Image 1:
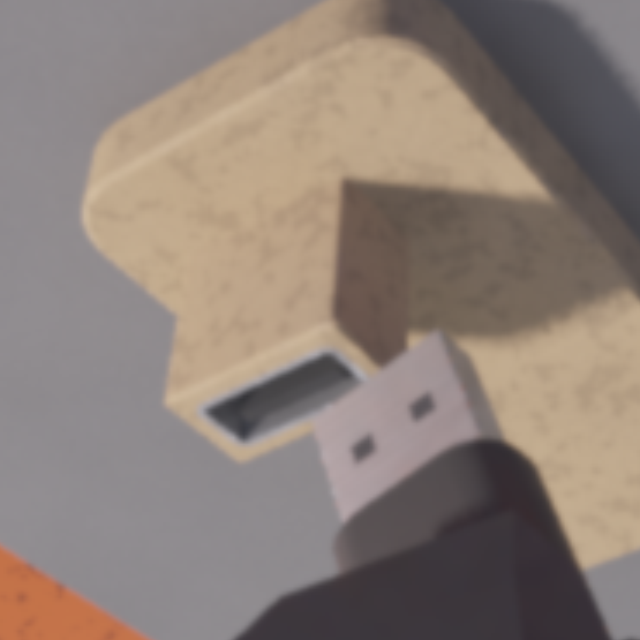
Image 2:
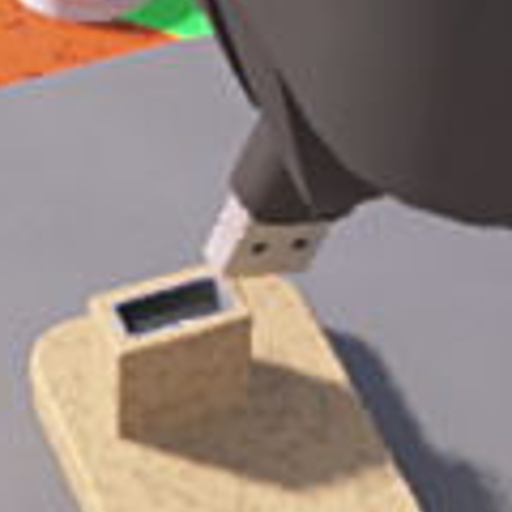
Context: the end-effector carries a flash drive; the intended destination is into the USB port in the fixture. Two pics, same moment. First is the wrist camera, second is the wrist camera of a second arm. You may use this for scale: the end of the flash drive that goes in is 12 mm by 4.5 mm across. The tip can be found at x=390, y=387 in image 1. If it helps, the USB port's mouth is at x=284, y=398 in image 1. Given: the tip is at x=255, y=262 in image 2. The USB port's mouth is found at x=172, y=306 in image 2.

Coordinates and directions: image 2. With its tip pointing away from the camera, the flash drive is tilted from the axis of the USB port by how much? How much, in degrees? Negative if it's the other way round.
-1

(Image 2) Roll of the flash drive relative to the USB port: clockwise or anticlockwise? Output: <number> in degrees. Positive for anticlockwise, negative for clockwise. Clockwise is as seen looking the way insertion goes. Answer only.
0

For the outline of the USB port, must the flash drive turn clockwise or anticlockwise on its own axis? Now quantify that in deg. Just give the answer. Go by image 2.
0 deg

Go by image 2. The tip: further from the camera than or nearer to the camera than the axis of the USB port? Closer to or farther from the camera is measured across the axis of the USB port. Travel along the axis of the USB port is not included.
Further

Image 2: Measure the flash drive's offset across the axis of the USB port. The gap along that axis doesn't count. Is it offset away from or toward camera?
Away

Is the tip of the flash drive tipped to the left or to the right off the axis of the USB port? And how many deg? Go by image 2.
Left, 17 deg

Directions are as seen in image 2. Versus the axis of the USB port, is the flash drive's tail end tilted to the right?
Yes

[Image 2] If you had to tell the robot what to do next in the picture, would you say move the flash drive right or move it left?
I'd say move it left.

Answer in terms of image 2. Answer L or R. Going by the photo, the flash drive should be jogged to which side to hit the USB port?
L
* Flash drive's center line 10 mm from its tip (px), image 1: x=426, y=485
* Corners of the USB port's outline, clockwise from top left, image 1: x=200, y=409, x=329, y=349, x=370, y=386, x=243, y=443
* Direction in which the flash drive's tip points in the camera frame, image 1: [-0.30, -0.68, 0.67]
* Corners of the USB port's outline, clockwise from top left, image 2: x=113, y=304, x=214, y=275, x=231, y=307, x=129, y=337
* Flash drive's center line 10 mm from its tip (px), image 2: x=284, y=206
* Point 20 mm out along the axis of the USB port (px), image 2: x=176, y=188
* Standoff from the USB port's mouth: 4 mm
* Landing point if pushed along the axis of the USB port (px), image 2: x=253, y=283
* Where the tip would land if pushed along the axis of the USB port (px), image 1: x=392, y=349

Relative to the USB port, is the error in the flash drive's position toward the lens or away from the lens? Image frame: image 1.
Toward the lens

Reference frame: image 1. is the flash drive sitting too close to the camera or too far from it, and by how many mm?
too close to the camera, 6 mm

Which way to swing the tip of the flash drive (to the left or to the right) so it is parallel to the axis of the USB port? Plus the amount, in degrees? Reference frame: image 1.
Right, 16 deg
